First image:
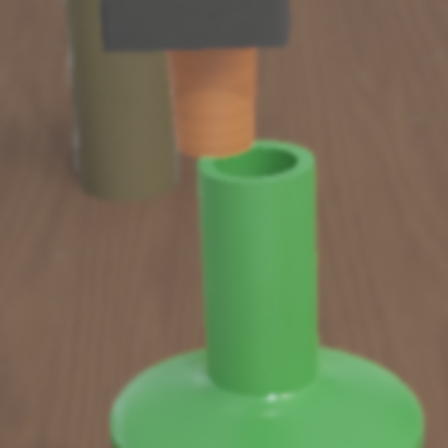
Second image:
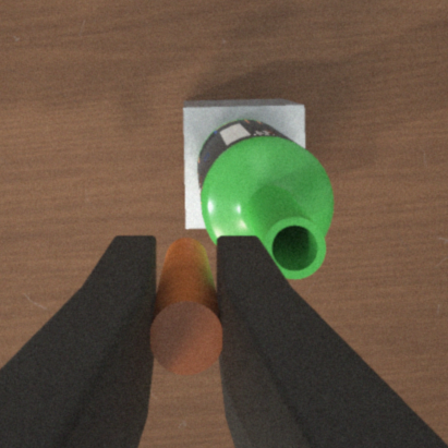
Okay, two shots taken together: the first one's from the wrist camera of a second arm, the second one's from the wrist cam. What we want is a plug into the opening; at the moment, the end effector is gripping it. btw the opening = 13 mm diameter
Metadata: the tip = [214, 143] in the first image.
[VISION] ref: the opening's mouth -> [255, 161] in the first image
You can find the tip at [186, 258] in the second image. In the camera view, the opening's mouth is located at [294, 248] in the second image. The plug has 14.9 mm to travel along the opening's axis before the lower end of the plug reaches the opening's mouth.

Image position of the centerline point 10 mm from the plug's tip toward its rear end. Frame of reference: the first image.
[211, 75]
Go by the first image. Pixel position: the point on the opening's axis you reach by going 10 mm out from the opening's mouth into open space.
[253, 101]
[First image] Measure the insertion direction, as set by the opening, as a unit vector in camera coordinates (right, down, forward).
[0.12, 0.91, 0.38]
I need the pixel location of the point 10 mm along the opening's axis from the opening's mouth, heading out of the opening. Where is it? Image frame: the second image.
[303, 262]
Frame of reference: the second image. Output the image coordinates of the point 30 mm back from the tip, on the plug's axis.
[186, 320]
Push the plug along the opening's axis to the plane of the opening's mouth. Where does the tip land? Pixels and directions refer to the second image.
[186, 237]
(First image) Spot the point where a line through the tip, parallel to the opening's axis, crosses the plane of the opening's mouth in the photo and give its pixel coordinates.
[218, 241]
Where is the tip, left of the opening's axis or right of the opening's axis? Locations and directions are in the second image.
Left
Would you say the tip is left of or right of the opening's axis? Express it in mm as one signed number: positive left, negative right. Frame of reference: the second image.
28
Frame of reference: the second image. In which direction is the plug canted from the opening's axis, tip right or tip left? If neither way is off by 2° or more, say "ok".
ok
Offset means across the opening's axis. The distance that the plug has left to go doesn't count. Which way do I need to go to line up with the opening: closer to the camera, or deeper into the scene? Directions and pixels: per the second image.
Deeper into the scene.
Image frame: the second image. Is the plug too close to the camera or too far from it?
Too close
